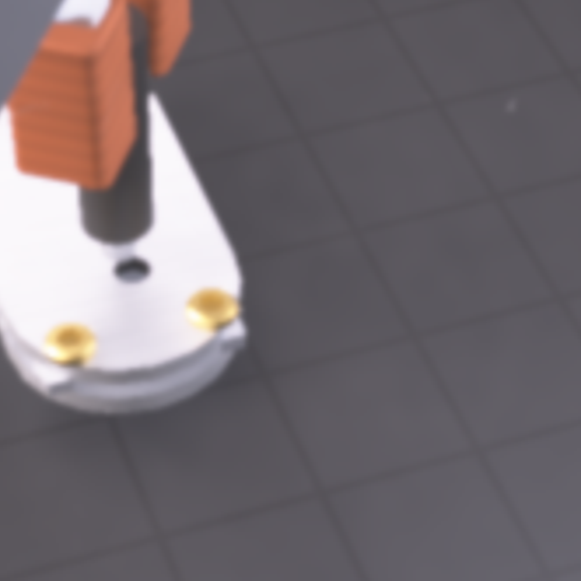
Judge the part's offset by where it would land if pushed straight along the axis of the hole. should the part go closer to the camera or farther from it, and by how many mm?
closer to the camera, 1 mm
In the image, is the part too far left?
Yes
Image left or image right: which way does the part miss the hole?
Image left
